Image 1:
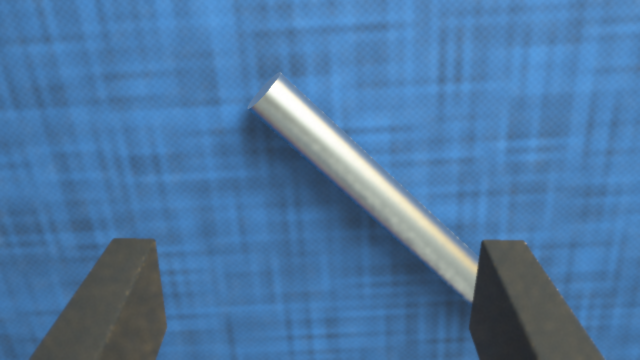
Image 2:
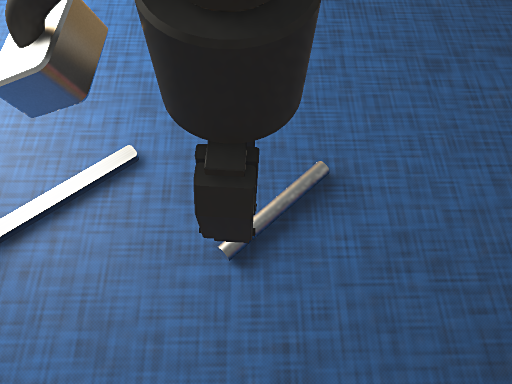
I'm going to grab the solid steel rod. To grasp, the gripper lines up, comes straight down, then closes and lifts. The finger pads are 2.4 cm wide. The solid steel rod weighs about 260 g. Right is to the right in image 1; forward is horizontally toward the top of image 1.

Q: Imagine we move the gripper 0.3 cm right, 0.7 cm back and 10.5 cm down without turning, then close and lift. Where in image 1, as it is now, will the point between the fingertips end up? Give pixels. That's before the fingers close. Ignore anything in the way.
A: (326, 135)

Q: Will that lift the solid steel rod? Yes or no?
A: Yes

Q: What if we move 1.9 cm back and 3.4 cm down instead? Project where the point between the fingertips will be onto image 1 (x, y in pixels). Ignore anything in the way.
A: (318, 271)

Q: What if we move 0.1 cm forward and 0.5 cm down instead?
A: (318, 270)

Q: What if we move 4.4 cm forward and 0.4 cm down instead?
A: (318, 80)
